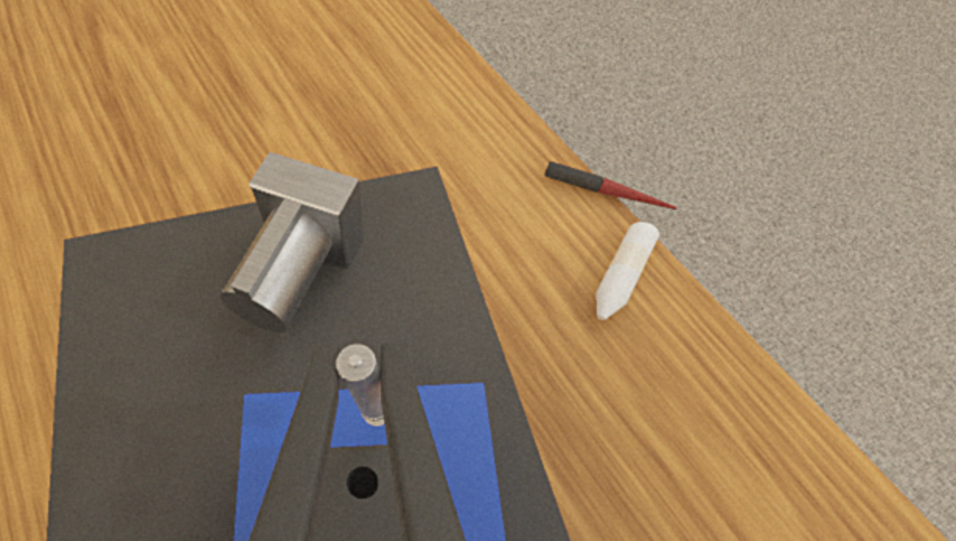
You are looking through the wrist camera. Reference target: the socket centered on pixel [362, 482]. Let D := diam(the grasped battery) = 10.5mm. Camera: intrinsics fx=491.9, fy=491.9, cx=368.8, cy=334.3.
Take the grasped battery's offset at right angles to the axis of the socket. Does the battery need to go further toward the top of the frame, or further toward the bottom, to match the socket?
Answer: Further toward the bottom

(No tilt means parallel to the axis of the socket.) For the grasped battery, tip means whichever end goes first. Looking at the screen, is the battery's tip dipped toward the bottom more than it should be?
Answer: Yes

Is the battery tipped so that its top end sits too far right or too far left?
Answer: left

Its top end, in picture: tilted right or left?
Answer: left

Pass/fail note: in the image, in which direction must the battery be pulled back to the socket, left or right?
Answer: Left
